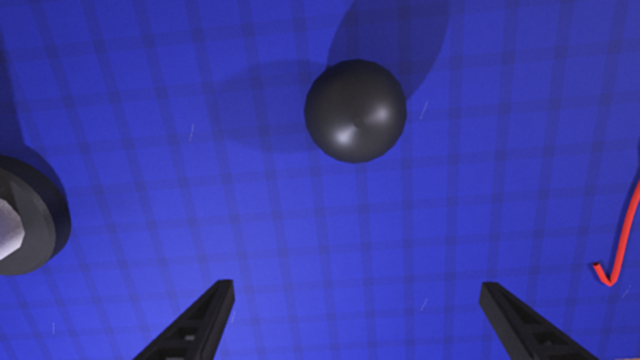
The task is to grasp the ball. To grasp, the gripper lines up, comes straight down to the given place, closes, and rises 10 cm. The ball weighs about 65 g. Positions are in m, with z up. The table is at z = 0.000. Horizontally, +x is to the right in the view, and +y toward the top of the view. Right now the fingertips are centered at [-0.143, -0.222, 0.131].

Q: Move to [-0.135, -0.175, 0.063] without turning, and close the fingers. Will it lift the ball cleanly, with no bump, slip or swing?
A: No

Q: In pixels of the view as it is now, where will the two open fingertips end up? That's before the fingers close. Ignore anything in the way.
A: [276, 126] and [458, 126]
